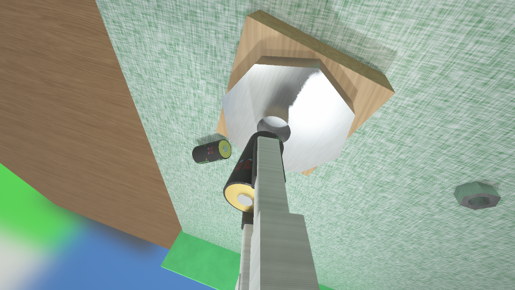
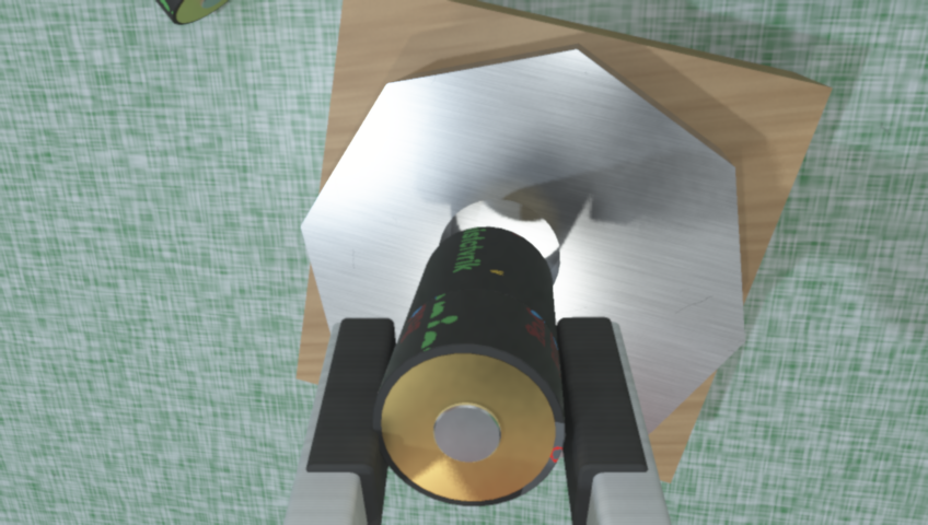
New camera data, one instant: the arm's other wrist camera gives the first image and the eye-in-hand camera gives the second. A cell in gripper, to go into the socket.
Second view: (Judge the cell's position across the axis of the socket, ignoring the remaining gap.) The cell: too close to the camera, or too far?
Too close

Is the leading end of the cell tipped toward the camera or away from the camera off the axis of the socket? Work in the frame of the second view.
Away

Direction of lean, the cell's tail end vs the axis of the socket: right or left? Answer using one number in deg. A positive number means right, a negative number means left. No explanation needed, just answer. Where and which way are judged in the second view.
5

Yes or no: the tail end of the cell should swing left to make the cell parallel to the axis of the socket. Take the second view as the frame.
Yes
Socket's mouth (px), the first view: (273, 131)
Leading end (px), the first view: (266, 145)
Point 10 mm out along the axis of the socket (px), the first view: (271, 137)
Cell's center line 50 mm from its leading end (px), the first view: (250, 186)
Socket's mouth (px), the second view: (498, 258)
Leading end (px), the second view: (487, 287)
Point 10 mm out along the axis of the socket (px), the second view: (493, 272)
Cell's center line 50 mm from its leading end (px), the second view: (472, 395)
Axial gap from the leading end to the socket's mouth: 24.3 mm
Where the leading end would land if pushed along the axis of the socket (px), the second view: (499, 253)
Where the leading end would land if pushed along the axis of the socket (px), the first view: (272, 130)

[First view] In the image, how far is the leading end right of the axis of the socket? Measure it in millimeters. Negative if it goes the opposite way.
-1.6

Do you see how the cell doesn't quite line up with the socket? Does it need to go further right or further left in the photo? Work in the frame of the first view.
It needs to go further right.
